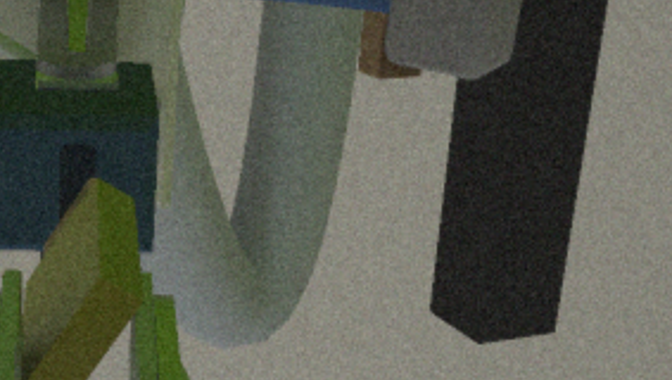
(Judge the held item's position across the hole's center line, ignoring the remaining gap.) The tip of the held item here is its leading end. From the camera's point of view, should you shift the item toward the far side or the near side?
The far side
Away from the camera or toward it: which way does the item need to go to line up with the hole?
away
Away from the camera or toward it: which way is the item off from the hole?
toward
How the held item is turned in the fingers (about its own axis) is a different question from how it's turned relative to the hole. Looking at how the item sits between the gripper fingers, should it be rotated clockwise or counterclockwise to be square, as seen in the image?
Counterclockwise
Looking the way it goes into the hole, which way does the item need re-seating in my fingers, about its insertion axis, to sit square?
Counterclockwise
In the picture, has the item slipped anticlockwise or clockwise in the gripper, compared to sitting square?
clockwise
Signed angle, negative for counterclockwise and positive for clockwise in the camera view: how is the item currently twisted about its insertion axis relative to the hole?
31°
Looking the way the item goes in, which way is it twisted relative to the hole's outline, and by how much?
Clockwise, 31°
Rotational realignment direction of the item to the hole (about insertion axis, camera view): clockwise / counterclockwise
counterclockwise
